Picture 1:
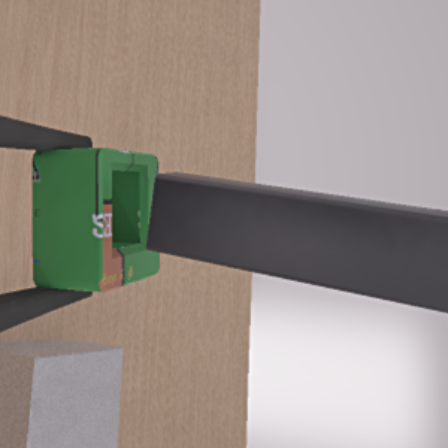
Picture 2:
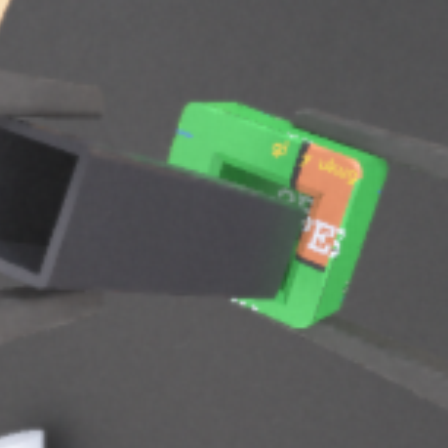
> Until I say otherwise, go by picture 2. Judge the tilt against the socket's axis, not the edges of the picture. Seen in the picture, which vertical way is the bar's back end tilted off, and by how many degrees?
Up, 9°

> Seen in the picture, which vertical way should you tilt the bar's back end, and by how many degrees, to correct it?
Down, 9°

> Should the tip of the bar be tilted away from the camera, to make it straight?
No

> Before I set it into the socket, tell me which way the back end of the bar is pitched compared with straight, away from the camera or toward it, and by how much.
Toward the camera by 3°

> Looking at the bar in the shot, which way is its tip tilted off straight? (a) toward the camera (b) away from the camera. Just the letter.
b

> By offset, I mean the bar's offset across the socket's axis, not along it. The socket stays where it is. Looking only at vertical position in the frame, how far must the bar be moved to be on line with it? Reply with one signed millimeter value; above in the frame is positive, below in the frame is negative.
+2.1 mm

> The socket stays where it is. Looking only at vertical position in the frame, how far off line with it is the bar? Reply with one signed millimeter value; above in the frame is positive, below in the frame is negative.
-2.1 mm

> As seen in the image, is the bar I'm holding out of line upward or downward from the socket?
downward

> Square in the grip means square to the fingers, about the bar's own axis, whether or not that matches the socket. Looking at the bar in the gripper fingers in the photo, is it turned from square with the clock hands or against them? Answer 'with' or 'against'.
with

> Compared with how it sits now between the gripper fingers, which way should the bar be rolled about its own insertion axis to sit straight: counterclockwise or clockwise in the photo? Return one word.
counterclockwise

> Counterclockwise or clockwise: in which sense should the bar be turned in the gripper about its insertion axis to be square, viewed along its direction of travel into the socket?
Counterclockwise

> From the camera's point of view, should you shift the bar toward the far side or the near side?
The far side

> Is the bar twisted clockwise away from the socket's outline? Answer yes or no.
No
